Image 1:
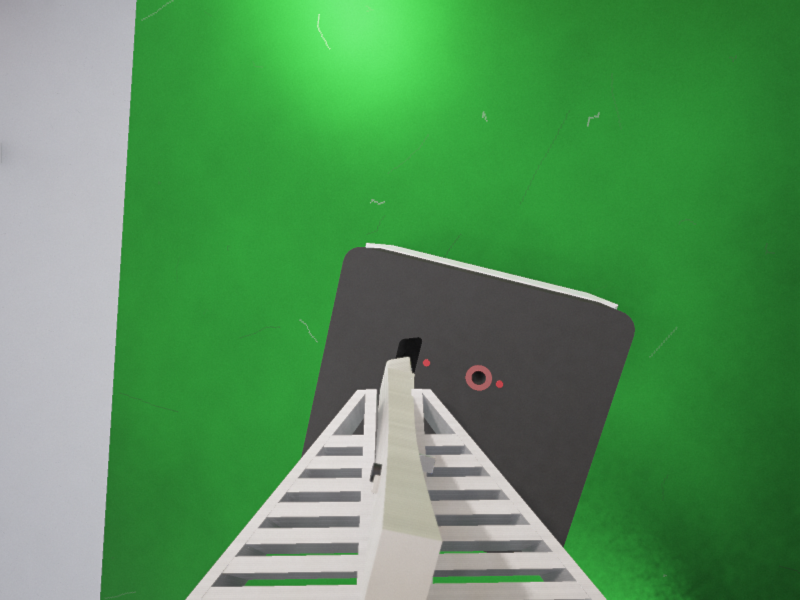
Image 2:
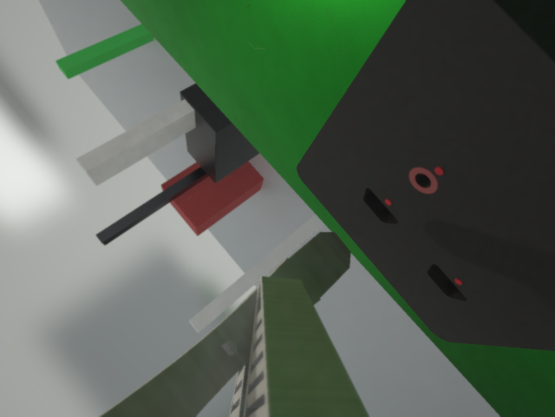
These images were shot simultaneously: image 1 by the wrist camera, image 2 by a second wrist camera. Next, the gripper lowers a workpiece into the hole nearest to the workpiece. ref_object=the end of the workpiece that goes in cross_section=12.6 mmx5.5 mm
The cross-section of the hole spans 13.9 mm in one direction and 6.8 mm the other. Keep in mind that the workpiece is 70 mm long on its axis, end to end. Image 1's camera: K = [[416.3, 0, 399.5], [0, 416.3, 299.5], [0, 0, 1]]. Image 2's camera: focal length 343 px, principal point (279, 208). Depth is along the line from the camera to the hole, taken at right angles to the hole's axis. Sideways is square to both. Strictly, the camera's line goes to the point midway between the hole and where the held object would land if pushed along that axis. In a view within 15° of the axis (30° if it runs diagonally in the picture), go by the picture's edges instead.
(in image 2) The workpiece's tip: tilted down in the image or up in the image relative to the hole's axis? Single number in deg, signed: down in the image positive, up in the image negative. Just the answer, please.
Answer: 0.0
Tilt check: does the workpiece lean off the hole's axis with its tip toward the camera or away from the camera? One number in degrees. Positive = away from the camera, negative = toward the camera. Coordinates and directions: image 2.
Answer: +13.1
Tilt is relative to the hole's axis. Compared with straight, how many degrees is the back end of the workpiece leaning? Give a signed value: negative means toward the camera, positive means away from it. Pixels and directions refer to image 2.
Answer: -13.1°
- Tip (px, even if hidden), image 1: (393, 373)
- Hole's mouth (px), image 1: (407, 356)
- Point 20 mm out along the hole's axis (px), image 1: (392, 375)
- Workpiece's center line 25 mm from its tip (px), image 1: (394, 411)
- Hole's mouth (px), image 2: (378, 208)
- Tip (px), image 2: (339, 243)
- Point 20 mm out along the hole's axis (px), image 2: (333, 248)
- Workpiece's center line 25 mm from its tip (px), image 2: (280, 298)
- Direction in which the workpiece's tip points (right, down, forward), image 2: [0.68, -0.47, 0.57]
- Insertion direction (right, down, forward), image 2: [0.73, -0.57, 0.37]
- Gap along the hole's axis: 18 mm
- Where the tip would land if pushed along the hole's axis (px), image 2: (378, 208)
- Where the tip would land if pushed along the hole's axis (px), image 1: (406, 357)
